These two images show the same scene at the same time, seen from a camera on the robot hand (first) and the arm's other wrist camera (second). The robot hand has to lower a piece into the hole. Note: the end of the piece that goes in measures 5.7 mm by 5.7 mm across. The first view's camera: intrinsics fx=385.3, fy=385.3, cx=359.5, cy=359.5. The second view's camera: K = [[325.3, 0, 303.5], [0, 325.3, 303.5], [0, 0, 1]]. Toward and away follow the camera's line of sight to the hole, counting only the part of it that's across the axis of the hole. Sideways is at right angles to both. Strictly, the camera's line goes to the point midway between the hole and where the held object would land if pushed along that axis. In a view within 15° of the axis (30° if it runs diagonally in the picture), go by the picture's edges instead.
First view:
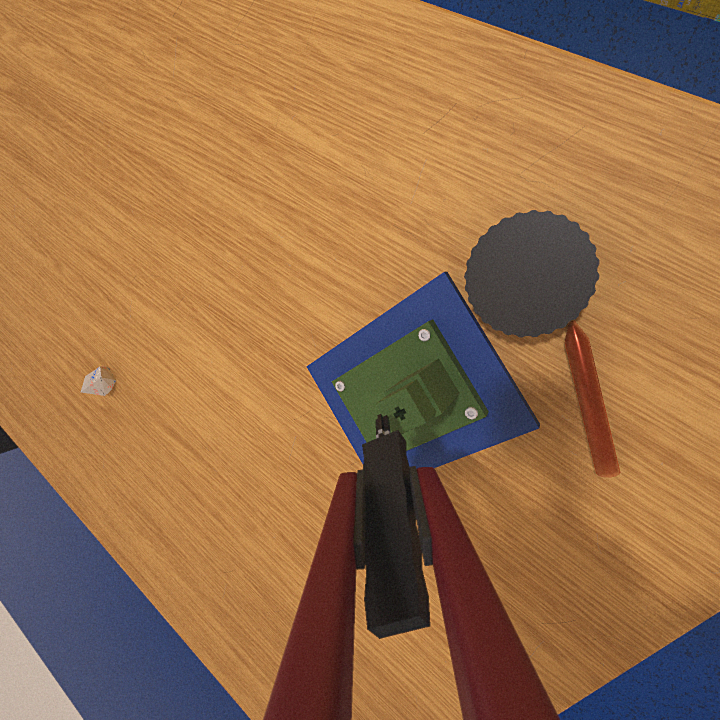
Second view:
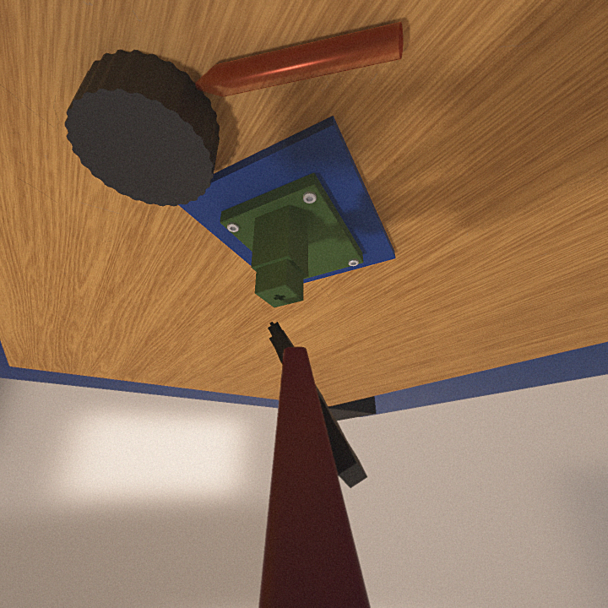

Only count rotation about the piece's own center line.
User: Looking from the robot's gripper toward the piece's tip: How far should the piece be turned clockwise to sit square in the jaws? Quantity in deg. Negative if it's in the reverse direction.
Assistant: 24
